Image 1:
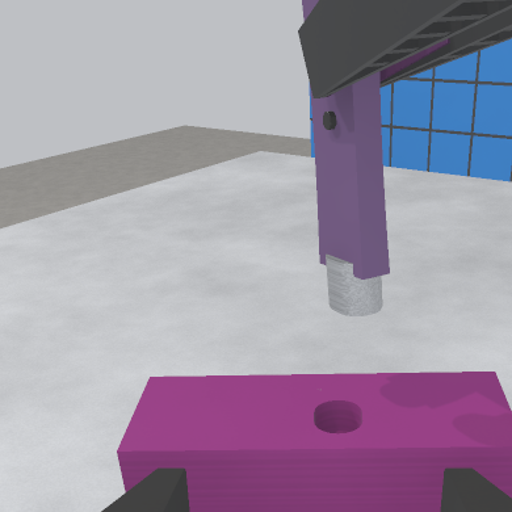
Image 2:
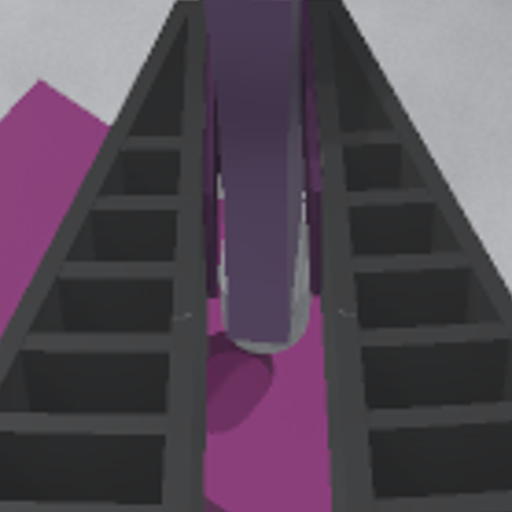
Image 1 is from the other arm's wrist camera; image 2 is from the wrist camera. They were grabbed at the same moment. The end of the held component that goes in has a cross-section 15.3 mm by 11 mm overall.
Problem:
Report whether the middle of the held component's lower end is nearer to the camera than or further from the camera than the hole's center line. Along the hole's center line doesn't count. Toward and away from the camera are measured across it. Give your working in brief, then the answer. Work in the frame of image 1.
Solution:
Image 1: leading end at (355, 307), hole at (338, 416)
Image 2: leading end at (267, 303), hole at (221, 381)
Let g be the gap along the axis, d the offset away from image 1's camera, and s the offset to the right in image 1
s ≈ 4.5 mm
In image 1 it looks 27.0 mm out along the axis: 0.86 g + 0.52 d - 0.01 s = 27.0
In image 2 it looks 7.1 mm across the axis (right is positive): 0.7 d + 0.71 s = 7.1
Solving: g = 28.1 mm, d = 5.6 mm
Answer: Further
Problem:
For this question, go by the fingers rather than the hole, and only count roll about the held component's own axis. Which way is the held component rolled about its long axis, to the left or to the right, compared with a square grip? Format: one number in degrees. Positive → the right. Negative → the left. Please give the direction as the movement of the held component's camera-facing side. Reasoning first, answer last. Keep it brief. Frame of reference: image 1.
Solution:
Across its leading end, its midline runs from (337, 312) to (373, 303)
Square in the fingers, that would run from (338, 312) to (371, 302)
So it's rolled about 7° to the left
Answer: -7
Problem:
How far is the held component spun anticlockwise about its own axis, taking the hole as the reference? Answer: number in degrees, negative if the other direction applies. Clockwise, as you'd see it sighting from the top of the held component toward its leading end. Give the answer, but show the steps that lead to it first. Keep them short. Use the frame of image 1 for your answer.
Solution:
Across its leading end, its midline runs from (337, 312) to (373, 303)
Matched to the hole, that would run from (334, 308) to (376, 306)
So it's rolled about 30° anticlockwise
Answer: 30
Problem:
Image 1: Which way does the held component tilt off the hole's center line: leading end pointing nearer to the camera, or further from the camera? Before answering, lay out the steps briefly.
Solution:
If it were straight, the held component would be seen about 67° from end-on
It's seen about 72° from end-on
Its top leans 72 - 67 = 5° further from the camera, so its leading end points nearer to the camera
Answer: Nearer
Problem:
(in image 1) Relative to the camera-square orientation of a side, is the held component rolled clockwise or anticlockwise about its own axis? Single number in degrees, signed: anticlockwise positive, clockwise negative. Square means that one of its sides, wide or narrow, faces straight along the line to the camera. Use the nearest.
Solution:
30
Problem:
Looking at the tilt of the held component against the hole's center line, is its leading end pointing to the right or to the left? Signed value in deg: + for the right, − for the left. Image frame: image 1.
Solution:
3
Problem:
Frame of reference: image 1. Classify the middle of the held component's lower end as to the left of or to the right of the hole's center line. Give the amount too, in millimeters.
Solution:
Right, 4.5 mm
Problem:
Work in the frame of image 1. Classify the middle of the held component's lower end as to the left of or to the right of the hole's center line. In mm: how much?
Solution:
Right, 4.5 mm
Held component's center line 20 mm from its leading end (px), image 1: (351, 225)
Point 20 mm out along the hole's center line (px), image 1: (337, 347)
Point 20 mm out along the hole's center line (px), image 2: (215, 336)
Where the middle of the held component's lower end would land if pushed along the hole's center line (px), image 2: (269, 370)
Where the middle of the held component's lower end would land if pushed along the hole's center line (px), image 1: (355, 405)
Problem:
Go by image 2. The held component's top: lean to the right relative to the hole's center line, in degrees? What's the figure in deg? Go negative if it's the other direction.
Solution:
1
